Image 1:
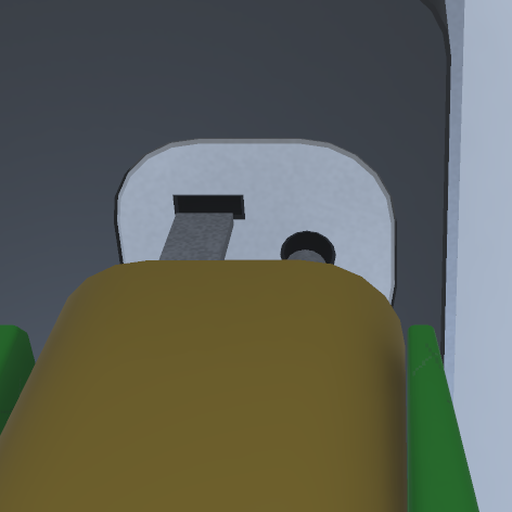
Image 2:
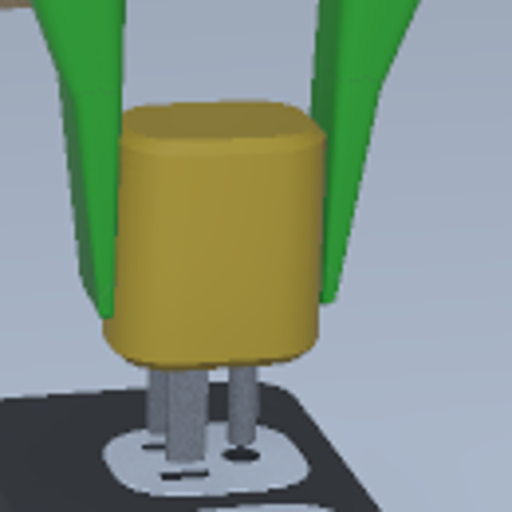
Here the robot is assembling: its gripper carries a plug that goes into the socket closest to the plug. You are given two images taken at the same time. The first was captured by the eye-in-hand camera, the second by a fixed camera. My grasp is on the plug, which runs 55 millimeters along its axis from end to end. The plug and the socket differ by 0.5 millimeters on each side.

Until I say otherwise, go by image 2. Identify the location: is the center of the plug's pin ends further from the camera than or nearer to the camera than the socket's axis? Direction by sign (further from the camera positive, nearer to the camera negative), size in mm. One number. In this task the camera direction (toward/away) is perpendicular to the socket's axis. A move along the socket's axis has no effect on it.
0

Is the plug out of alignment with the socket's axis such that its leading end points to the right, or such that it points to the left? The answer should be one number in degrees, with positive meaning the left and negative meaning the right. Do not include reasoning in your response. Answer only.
+0.3

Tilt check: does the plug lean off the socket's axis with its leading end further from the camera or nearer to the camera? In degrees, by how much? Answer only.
0.6° nearer
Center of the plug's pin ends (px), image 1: (255, 265)
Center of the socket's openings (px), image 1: (257, 254)
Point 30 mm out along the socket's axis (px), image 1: (218, 424)
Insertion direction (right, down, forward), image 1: [0.00, -0.48, 0.88]
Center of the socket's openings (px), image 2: (206, 458)
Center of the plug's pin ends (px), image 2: (206, 445)
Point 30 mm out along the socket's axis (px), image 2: (211, 285)
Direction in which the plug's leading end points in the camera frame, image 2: [-0.06, 0.96, 0.27]
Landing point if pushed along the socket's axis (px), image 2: (206, 458)
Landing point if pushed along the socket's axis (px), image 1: (257, 255)
